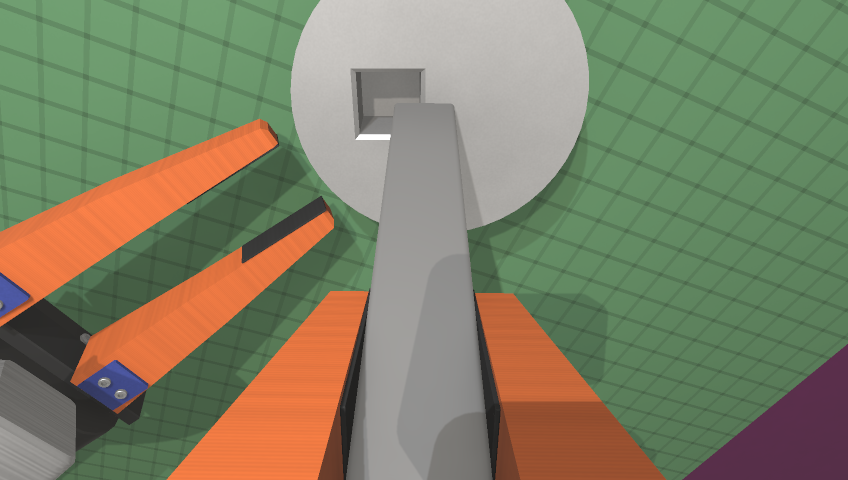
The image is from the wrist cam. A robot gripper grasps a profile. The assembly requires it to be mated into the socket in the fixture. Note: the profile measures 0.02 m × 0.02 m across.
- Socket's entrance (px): (389, 105)
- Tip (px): (424, 131)
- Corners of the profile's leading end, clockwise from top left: (394, 102), (454, 103), (451, 157), (395, 156)
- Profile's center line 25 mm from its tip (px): (423, 167)
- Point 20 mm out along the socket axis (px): (387, 127)
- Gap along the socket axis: 1.3 mm
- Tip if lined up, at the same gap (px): (389, 107)
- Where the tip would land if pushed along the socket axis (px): (423, 129)

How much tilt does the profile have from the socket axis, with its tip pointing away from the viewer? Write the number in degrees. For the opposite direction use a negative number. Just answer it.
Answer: -5

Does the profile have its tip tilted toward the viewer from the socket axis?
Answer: Yes

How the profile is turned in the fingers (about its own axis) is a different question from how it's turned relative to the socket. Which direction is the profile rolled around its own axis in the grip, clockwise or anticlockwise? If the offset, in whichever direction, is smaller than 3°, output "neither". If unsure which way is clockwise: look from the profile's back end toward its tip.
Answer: neither

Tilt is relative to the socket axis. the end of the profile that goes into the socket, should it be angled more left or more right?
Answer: left

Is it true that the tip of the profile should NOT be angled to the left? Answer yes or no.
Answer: no

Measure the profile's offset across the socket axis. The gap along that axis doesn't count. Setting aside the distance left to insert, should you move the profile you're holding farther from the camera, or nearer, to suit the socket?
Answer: Nearer
